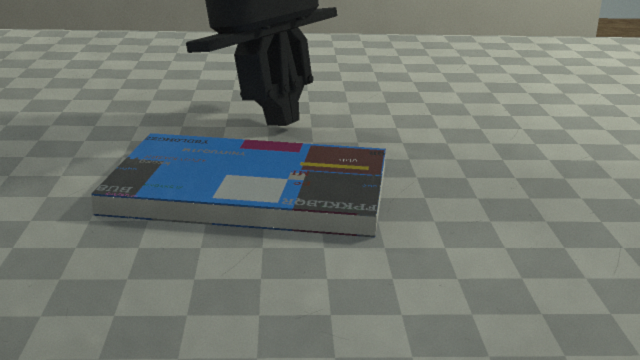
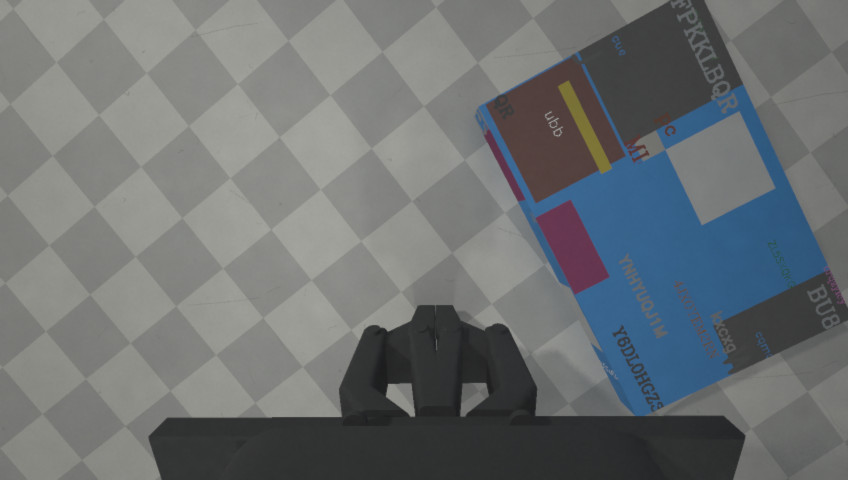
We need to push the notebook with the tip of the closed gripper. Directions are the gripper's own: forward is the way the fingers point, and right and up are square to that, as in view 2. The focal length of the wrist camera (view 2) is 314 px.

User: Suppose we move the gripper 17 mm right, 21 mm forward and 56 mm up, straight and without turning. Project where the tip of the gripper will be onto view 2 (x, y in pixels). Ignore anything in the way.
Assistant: (472, 174)

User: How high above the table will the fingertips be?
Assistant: -5 mm

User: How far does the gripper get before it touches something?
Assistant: About 21 mm
